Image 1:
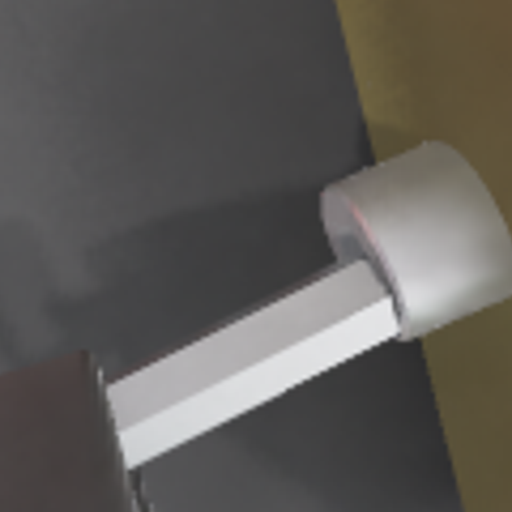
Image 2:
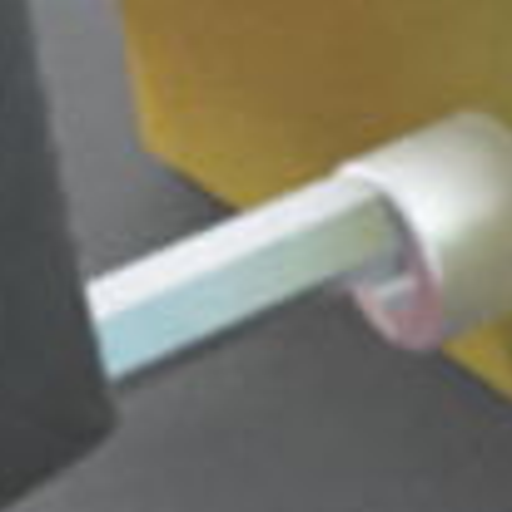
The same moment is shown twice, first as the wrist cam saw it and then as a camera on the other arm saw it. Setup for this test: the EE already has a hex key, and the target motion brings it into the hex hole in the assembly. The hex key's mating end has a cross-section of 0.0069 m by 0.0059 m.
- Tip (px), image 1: (377, 291)
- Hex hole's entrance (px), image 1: (360, 265)
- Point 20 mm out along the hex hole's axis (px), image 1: (121, 367)
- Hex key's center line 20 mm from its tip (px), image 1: (139, 411)
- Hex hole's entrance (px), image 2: (381, 261)
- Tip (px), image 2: (371, 219)
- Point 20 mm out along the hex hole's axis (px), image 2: (89, 404)
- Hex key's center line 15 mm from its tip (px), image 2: (157, 317)
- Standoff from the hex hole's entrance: 0.3 mm
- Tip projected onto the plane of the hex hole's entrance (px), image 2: (376, 217)
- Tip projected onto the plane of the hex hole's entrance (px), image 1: (381, 289)
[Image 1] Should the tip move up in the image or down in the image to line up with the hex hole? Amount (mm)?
Up, 2.3 mm
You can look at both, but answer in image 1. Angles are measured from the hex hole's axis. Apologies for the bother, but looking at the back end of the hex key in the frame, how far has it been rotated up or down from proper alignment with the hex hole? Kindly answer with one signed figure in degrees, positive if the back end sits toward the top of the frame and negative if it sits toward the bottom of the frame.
-3°
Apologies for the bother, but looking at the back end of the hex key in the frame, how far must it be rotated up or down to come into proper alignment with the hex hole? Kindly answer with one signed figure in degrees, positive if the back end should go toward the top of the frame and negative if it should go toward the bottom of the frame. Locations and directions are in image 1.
+3°
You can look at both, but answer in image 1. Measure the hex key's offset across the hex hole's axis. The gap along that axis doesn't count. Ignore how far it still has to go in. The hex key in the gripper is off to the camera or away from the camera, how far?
To the camera, 2.5 mm.
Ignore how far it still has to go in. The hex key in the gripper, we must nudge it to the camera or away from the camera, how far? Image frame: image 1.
Away from the camera, 2.5 mm.
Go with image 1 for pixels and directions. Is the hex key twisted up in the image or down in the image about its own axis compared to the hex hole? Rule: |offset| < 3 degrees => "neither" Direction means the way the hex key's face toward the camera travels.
neither
